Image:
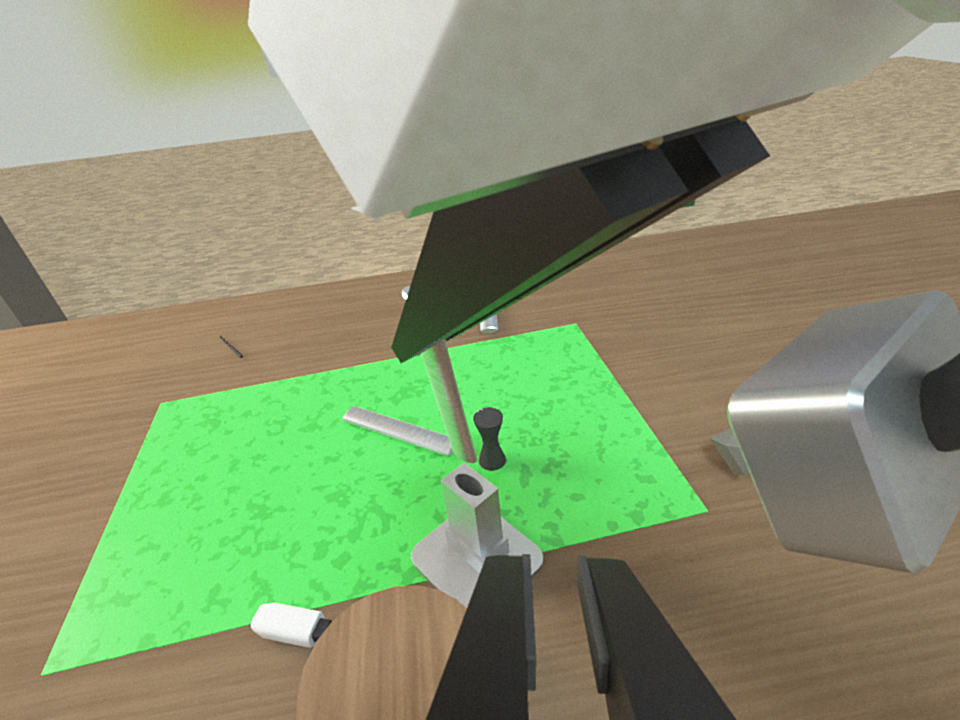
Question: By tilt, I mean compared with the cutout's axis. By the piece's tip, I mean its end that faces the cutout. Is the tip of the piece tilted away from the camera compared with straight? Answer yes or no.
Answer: yes

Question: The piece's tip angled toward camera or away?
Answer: away

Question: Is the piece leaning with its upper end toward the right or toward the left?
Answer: Its upper end is leaning toward the left.

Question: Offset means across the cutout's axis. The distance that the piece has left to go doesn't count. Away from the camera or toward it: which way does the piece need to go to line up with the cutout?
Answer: away
